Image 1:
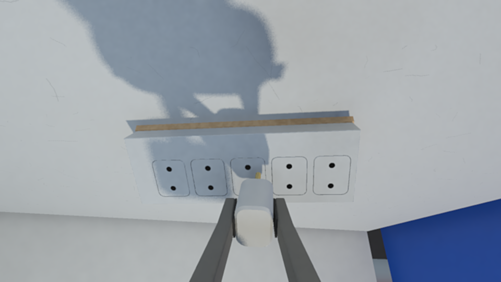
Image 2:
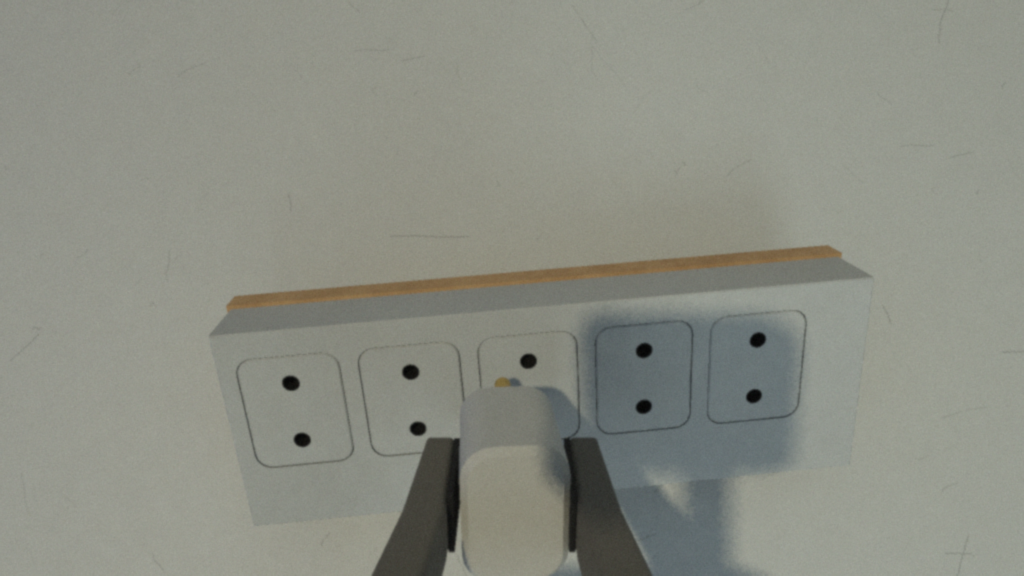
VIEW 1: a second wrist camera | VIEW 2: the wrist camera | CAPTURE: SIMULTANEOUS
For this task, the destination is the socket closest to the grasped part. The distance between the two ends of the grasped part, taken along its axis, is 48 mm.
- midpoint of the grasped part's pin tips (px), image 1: (258,184)
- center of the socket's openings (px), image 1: (248,177)
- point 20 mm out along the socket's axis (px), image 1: (246,190)
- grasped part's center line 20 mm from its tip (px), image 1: (256,200)
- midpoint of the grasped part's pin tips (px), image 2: (502,414)
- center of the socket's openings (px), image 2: (530,389)
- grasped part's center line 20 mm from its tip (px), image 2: (507,451)
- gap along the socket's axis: 12.2 mm
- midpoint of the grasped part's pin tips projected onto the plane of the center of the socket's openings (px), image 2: (500,393)
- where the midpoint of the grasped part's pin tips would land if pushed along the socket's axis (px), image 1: (259,176)
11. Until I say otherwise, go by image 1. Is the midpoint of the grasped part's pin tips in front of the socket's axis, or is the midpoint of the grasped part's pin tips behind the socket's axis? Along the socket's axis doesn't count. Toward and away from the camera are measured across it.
in front
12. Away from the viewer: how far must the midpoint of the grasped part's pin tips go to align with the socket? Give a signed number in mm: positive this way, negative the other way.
2.2
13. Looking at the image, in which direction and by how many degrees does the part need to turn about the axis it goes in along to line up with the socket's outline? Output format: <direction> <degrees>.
counterclockwise 4
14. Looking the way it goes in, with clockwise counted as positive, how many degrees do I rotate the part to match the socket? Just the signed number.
-4
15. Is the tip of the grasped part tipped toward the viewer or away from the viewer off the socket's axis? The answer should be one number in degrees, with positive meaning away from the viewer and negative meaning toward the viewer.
-4
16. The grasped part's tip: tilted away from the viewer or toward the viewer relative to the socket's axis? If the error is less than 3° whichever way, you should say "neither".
toward
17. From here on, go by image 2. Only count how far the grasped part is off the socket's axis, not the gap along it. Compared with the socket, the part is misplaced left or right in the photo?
Left
